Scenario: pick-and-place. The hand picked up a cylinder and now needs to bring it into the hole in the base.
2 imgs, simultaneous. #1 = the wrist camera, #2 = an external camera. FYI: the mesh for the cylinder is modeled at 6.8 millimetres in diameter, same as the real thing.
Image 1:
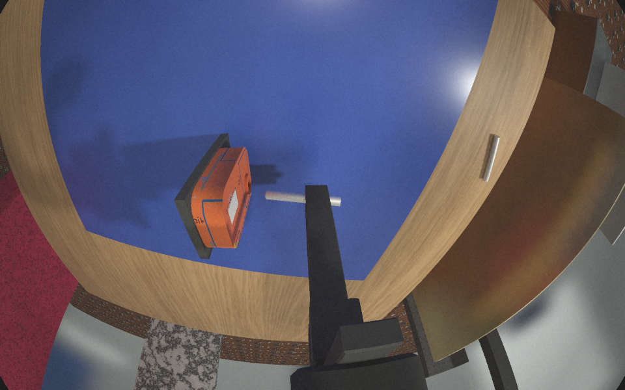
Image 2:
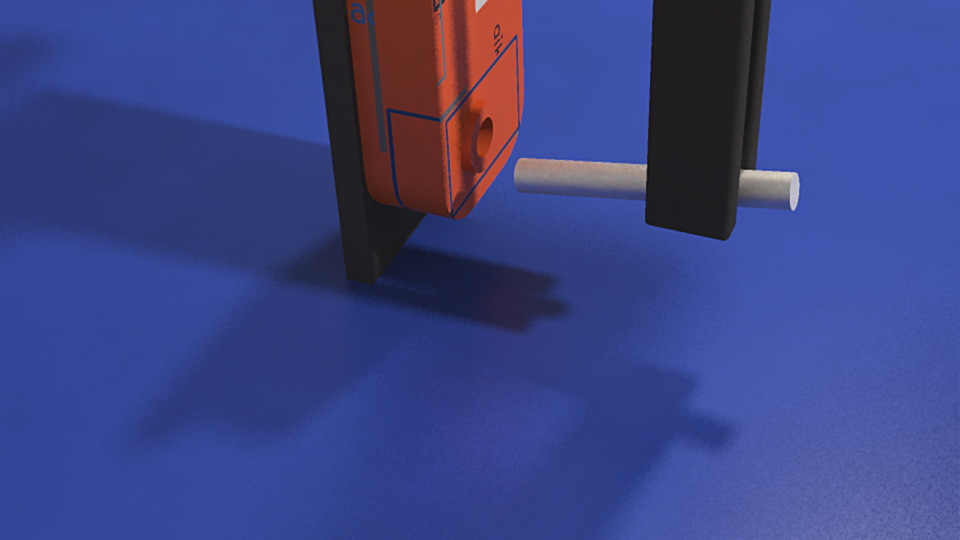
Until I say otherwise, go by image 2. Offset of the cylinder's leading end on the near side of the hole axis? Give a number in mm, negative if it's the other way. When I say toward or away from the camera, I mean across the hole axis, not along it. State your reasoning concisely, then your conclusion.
Image 2: tip at [521, 175], hole at [485, 137]
Image 1: tip at [266, 194], hole at [249, 184]
Let g be the gap along the axis, d the offset away from image 2's camera, and s the offset downward in image 2
s ≈ 6.0 mm
In image 2 it looks 8.4 mm out along the axis: 0.94 g + 0.35 d = 8.4
In image 1 it looks 8.0 mm across the axis (down is positive): -1.0 d + 0.03 s = 8.0
Solving: g = 11.8 mm, d = -7.8 mm
Answer: 7.8
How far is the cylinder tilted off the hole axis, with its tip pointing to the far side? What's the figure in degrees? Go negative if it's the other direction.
6
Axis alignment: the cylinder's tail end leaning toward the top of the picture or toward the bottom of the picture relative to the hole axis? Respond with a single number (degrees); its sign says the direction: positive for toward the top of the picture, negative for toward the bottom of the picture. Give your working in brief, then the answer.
Tip at [521, 175]
50 mm back along its center line: [772, 190]
If it were straight, that would be at [772, 227]
The difference has a component of 36.1 px toward the top of the picture
At about 5.49 px/mm, that's 36.1 / 5.49 = 6.6 mm
Its tail end leans asin(6.6 / 50) = 8° that way, so its tip points toward the bottom of the picture
Answer: 8
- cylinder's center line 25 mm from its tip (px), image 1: [300, 197]
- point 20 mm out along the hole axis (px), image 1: [276, 183]
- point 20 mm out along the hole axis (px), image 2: [577, 155]
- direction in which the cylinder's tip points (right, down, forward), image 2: [-0.90, -0.08, 0.43]
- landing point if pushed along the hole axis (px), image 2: [465, 164]
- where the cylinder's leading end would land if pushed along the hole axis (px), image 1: [251, 194]
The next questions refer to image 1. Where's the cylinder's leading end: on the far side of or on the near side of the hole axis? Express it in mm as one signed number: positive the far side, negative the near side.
5.9
